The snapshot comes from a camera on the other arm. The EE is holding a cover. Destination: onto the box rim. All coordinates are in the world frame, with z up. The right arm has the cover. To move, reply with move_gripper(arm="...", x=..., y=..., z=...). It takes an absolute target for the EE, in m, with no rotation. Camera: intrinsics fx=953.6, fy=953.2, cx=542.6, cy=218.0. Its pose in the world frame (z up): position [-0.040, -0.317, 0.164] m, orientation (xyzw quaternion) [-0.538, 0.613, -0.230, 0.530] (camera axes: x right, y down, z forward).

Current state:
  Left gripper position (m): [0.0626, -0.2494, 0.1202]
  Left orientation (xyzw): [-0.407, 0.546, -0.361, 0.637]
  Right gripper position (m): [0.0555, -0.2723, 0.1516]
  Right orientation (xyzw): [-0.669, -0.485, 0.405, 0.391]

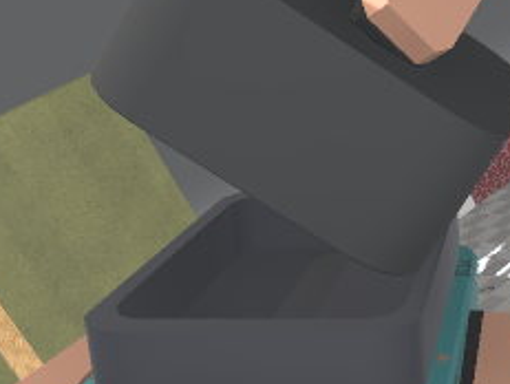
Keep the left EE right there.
move_gripper(arm="left", x=0.0626, y=-0.2494, z=0.1202)
